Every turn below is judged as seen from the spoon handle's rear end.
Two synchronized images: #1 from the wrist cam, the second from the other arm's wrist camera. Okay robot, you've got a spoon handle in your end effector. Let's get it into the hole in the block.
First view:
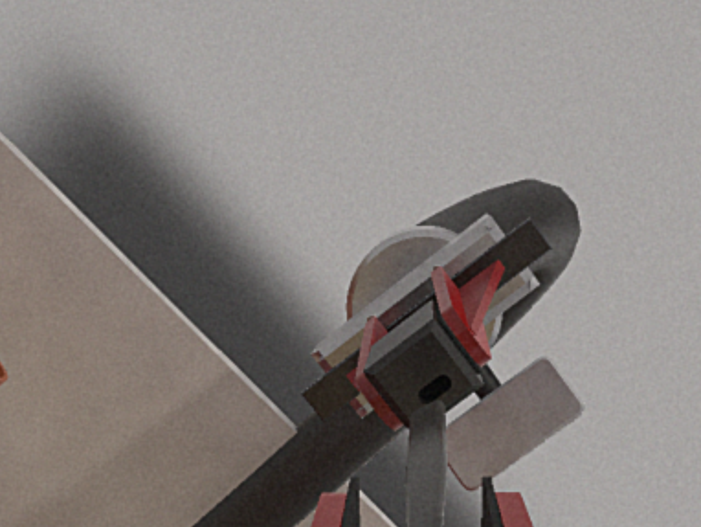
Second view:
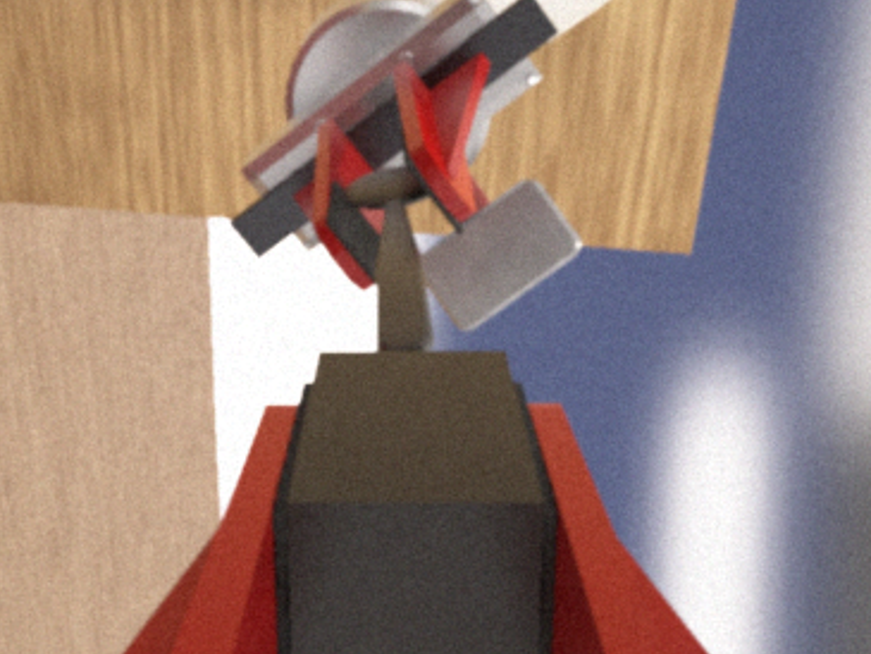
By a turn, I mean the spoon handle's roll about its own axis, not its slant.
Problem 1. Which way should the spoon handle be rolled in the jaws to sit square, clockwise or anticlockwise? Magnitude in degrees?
clockwise, 28 degrees
